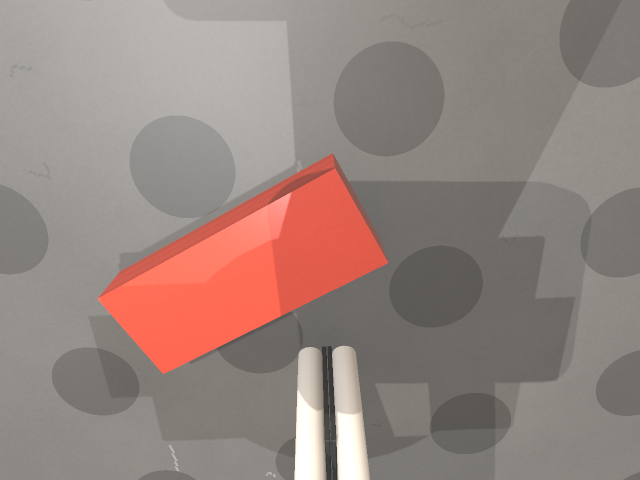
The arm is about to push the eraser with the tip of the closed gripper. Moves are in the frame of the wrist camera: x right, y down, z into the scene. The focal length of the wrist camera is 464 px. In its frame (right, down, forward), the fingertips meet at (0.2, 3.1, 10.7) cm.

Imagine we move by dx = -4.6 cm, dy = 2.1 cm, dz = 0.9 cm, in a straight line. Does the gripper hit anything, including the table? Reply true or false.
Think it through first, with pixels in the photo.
Path of the gripper's tip: (327, 374) to (141, 448)
Height above the table: 0.7 cm to 0.7 cm
Nothing is in the way.
Answer: false

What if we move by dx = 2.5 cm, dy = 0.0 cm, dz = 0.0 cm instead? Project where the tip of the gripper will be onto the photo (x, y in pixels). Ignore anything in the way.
(435, 374)

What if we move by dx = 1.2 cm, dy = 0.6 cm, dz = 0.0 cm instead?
(380, 402)

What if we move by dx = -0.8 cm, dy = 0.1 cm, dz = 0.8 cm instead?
(296, 369)

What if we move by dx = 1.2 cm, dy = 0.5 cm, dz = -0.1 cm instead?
(378, 399)
